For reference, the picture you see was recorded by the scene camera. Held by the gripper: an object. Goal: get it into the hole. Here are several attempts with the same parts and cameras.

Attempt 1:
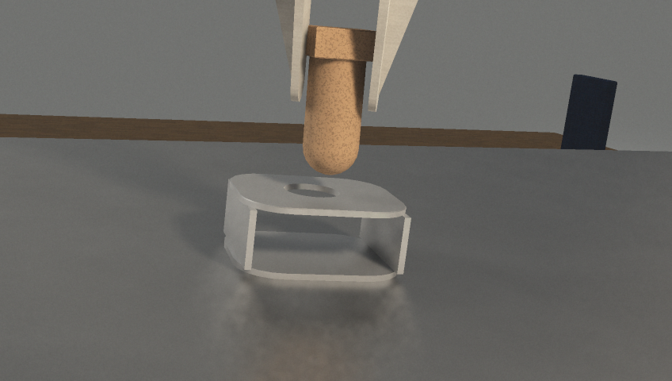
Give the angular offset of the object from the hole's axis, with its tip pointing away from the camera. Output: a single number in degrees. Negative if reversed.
-1.5
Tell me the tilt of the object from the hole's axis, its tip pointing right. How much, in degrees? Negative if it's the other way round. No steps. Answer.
2.1
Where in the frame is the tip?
(328, 173)
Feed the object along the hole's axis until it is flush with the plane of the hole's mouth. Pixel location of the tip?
(326, 192)
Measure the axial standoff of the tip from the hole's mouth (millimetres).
8.8 mm

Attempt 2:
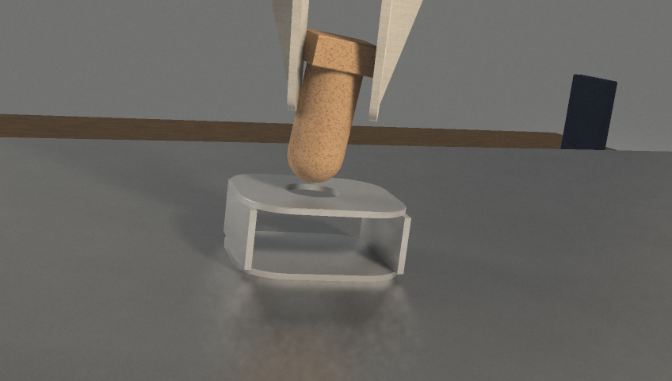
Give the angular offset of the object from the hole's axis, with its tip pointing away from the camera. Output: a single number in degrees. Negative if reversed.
0.5
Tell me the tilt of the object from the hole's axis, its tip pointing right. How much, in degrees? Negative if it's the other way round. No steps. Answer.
-6.2
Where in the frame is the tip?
(309, 181)
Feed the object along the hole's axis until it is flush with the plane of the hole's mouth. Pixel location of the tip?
(308, 192)
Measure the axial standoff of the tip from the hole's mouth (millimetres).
5.3 mm

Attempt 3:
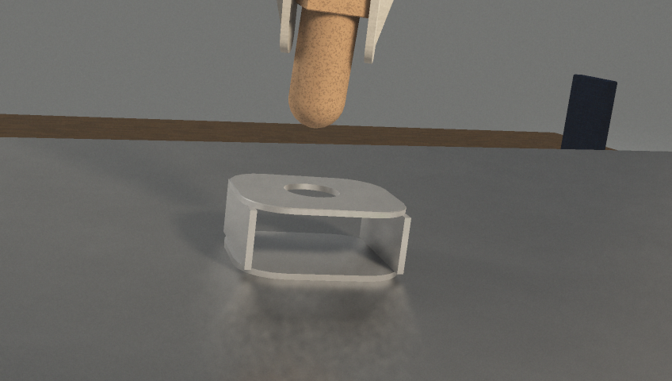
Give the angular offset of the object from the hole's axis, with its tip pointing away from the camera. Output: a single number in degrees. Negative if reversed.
4.2
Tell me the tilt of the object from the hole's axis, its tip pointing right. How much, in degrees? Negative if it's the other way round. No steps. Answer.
-2.6
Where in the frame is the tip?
(312, 126)
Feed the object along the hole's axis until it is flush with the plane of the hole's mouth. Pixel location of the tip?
(305, 189)
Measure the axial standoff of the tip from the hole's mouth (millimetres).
29.8 mm

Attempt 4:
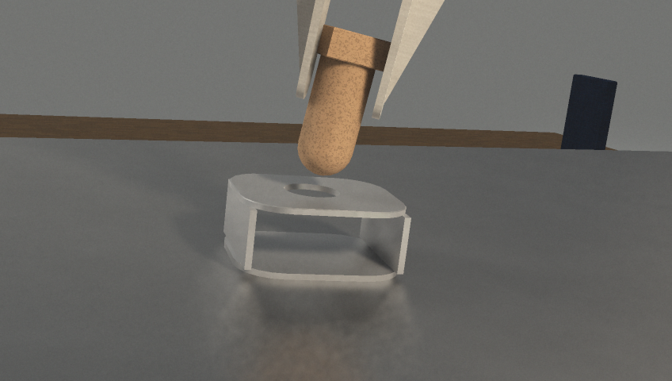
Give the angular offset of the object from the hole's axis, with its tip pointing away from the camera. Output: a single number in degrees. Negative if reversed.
-2.9
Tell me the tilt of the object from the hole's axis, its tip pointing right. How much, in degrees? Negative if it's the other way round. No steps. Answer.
-8.1
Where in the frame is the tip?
(318, 174)
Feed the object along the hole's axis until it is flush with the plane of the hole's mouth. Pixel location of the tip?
(316, 190)
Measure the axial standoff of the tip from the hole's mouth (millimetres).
7.9 mm

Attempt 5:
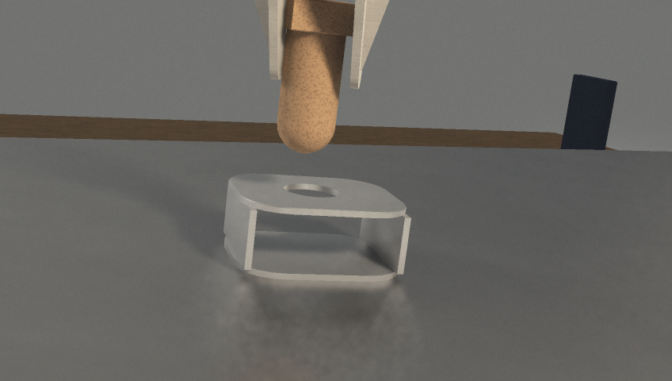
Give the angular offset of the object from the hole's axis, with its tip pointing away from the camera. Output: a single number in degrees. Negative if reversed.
0.0
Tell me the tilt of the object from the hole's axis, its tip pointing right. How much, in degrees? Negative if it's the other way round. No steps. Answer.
0.0
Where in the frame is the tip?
(303, 152)
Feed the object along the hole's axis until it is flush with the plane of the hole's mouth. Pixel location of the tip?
(298, 196)
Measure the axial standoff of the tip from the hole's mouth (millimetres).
20.1 mm

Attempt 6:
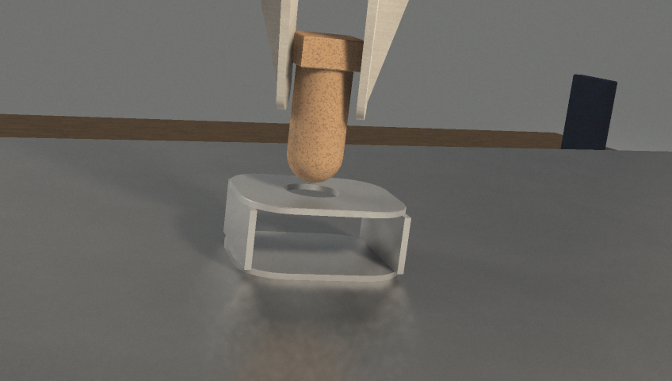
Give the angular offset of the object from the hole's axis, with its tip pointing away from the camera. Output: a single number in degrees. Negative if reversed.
1.1
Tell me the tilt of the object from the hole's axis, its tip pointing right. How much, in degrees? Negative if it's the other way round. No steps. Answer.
0.1
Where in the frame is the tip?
(312, 181)
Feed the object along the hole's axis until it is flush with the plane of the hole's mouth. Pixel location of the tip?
(310, 191)
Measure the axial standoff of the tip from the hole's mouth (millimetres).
4.9 mm

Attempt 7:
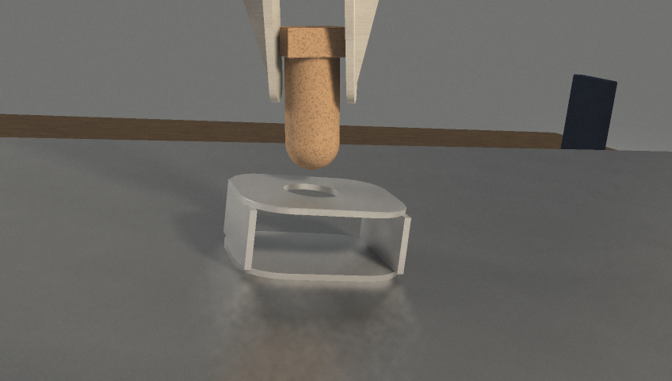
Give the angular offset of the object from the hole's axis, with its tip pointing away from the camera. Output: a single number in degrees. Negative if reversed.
-0.8
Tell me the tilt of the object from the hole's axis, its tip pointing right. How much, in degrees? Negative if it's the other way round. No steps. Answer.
6.7
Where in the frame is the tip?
(312, 168)
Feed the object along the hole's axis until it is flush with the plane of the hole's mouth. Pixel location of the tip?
(310, 184)
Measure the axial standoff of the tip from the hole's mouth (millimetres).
7.5 mm

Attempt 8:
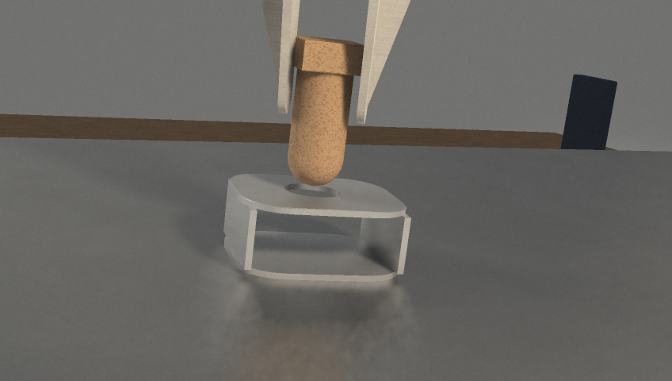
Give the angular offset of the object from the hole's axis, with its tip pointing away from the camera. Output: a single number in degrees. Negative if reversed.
0.0
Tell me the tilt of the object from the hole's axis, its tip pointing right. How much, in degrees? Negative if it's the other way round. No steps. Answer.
0.0
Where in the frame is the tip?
(312, 184)
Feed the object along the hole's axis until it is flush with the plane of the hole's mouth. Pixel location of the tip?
(311, 190)
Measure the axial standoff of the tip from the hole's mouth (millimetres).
2.7 mm
